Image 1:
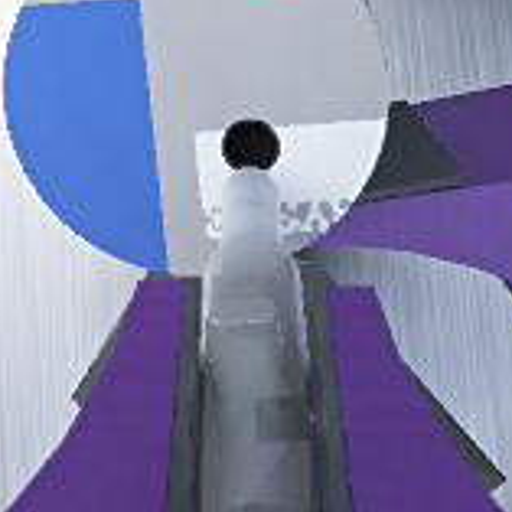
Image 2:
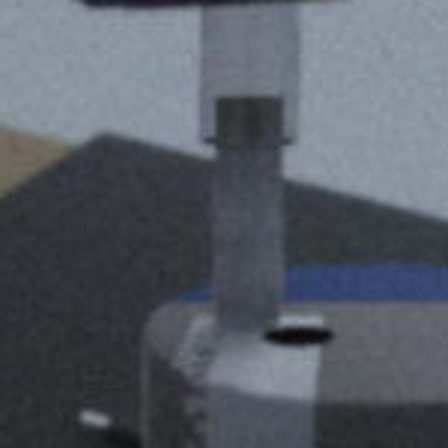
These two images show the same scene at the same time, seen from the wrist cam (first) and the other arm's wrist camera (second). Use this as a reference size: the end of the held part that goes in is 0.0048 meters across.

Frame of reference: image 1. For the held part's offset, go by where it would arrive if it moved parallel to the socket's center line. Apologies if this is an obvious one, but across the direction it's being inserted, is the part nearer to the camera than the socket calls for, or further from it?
further
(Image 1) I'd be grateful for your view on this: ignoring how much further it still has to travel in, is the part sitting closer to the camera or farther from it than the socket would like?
farther
